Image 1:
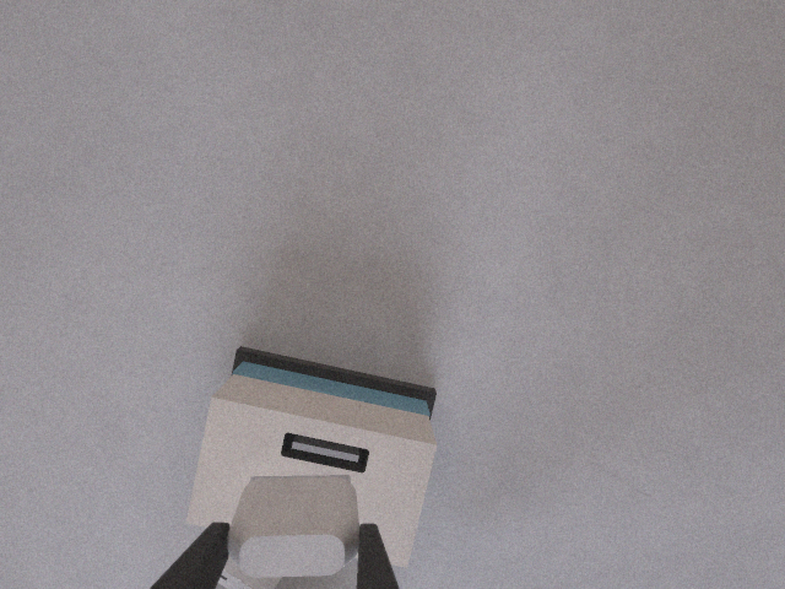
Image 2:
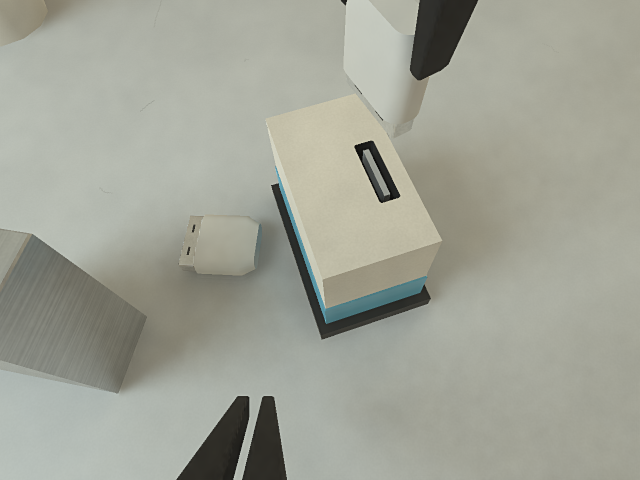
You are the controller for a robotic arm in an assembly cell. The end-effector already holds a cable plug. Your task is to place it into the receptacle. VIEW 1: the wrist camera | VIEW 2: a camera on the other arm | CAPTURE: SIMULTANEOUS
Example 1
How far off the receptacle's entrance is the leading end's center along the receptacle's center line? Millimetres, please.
27.3 mm
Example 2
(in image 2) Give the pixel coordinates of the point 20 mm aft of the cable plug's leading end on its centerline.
[386, 49]
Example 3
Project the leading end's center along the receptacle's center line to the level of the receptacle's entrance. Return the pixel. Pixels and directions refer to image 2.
[371, 161]
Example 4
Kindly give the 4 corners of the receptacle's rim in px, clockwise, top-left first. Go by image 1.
[285, 432], [370, 449], [364, 473], [280, 455]
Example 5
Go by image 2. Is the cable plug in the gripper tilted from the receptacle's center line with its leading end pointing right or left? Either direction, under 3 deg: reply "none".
none
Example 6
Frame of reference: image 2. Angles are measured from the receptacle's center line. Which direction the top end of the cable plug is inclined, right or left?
It is inclined to the right.
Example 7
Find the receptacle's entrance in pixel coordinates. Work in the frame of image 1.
[325, 452]
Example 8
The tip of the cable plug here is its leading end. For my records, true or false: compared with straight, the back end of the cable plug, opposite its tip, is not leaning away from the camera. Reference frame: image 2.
True
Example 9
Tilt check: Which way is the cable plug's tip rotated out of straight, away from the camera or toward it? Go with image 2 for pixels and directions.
The tip is rotated 3° away from the camera.
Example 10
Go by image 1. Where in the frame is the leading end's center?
[300, 488]
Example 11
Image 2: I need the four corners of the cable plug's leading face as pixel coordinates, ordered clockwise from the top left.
[345, 80], [364, 71], [412, 129], [391, 140]
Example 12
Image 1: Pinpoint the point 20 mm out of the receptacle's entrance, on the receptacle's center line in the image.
[319, 479]
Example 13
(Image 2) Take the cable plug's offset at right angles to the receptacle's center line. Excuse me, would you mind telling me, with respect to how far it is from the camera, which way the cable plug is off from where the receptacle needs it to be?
Too far from the camera
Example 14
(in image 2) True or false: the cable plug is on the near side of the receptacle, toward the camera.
False
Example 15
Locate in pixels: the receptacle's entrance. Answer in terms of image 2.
[376, 170]
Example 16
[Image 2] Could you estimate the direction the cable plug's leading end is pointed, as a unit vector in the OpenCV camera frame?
[0.01, 0.40, 0.92]
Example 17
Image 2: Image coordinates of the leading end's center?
[377, 104]
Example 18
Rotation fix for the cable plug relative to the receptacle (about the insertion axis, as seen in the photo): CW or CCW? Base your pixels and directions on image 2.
CW
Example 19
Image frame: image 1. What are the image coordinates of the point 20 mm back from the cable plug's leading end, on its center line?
[296, 525]
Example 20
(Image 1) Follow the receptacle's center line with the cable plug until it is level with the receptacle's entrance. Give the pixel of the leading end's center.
[311, 450]
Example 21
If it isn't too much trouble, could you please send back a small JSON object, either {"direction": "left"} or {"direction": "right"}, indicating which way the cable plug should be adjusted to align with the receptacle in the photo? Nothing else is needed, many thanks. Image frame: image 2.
{"direction": "right"}
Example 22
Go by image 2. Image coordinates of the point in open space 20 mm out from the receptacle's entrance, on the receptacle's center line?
[381, 131]
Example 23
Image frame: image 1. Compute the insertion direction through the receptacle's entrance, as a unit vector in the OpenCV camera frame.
[-0.02, -0.11, 0.99]
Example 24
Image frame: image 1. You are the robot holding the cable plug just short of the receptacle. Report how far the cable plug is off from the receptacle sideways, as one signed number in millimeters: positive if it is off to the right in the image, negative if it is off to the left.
-4.1 mm
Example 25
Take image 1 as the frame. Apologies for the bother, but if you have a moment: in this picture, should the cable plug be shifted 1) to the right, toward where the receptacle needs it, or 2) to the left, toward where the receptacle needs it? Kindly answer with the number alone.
1
